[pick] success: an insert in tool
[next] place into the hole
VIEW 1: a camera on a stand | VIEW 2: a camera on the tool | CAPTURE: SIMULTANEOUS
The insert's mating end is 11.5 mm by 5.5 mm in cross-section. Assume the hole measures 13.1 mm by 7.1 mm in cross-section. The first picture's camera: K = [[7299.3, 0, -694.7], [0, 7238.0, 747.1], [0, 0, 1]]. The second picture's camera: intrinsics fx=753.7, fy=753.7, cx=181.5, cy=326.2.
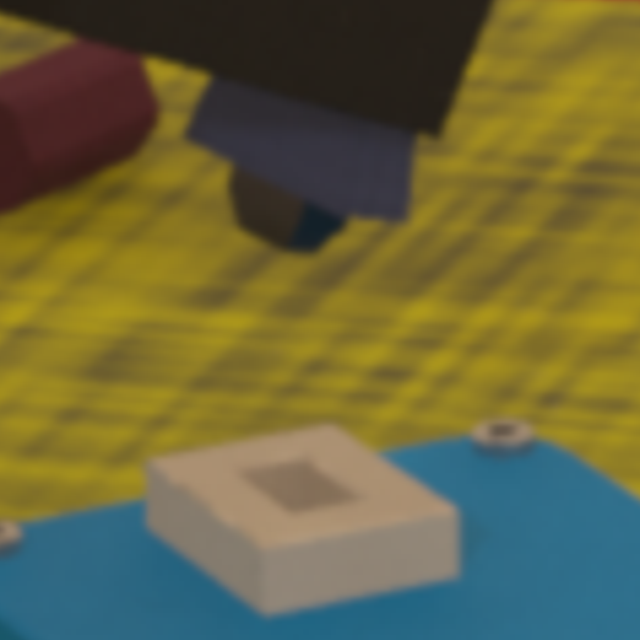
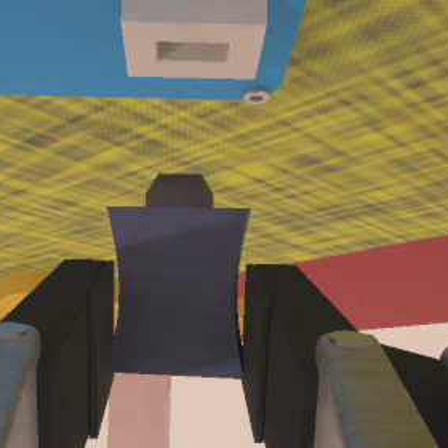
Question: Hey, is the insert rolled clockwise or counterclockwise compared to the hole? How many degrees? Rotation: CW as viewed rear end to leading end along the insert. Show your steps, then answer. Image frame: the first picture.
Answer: Across its leading end, its midline runs from (261, 240) to (291, 244)
Matched to the hole, that would run from (259, 240) to (293, 245)
So it's rolled about 9° counterclockwise
Answer: 9° counterclockwise
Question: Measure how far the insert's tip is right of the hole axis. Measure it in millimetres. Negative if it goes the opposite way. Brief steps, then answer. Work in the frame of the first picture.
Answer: Leading end at (276, 242), hole at (299, 482)
Gap along the axis ≈ 24.4 mm
Pushed straight in, it lands at (283, 493)
Its miss has a component of 15.8 px left
Scale that way ≈ 11.03 px/mm
Offset = 15.8 / 11.03 = 1.4 mm
Answer: -1.4
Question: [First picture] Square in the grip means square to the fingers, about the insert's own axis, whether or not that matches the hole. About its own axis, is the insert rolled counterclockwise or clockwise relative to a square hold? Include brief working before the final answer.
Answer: Across its leading end, its midline runs from (261, 240) to (291, 244)
Square in the fingers, that would run from (259, 240) to (293, 245)
So it's rolled about 9° counterclockwise
Answer: counterclockwise
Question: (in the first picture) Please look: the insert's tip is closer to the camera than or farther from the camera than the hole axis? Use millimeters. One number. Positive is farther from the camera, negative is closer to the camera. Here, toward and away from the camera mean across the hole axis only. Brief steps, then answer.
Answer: The first picture: leading end at (276, 242), hole at (299, 482)
The second picture: leading end at (180, 173), hole at (192, 53)
Let g be the gap along the axis, d the offset away from the first picture's camera, and s the offset to the right in the first picture
s ≈ -1.4 mm
In the first picture it looks 21.8 mm out along the axis: 0.93 g + 0.36 d = 21.8
In the second picture it looks -1.8 mm across the axis (right is positive): 0.9 d - 0.43 s = -1.8
Solving: g = 24.5 mm, d = -2.7 mm
Answer: -2.7
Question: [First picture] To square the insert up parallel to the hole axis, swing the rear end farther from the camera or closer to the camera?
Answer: closer
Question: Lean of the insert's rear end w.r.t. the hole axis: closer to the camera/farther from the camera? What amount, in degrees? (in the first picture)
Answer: 8° farther
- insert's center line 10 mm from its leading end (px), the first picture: (304, 137)
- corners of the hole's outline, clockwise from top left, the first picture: (233, 467), (302, 453), (365, 497), (295, 511)
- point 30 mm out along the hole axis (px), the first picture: (290, 173)
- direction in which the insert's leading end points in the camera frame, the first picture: [-0.22, 0.94, 0.28]
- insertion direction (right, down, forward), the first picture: [0.08, 0.92, 0.39]
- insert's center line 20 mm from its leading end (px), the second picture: (178, 285)
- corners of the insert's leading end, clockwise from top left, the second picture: (158, 173), (199, 173), (202, 174), (162, 174)
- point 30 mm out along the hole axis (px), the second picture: (189, 208)
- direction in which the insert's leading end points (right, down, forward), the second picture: [0.02, -0.99, -0.16]
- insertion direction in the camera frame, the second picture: [0.02, -0.99, 0.16]
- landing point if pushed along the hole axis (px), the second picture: (183, 46)
